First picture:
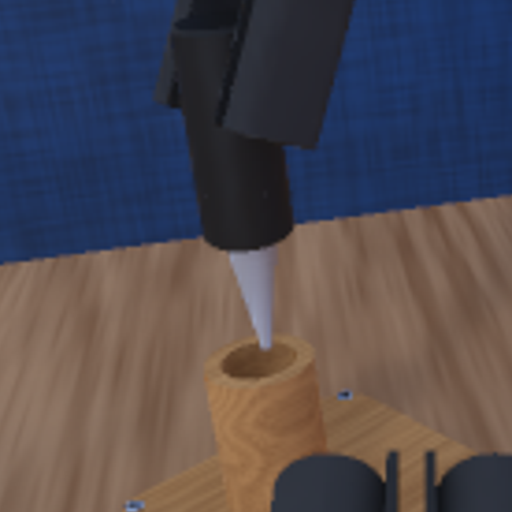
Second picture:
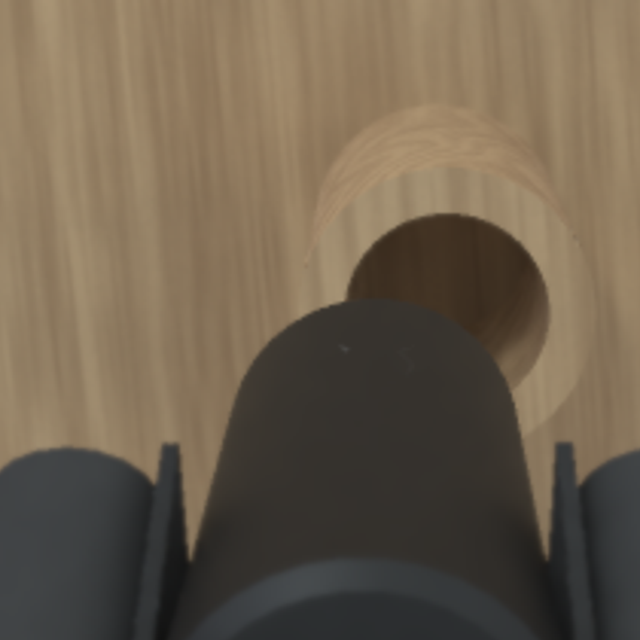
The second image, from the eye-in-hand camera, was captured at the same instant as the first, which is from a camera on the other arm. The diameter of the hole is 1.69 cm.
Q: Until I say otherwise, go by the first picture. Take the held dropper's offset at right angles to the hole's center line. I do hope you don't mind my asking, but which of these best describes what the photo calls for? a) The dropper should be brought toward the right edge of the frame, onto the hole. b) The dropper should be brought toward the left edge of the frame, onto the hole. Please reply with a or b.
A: b
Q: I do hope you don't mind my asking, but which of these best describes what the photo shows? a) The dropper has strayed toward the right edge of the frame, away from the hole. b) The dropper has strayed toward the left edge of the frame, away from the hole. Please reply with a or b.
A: a
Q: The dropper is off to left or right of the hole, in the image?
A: Right
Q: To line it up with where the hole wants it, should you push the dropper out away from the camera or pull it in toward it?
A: Push out
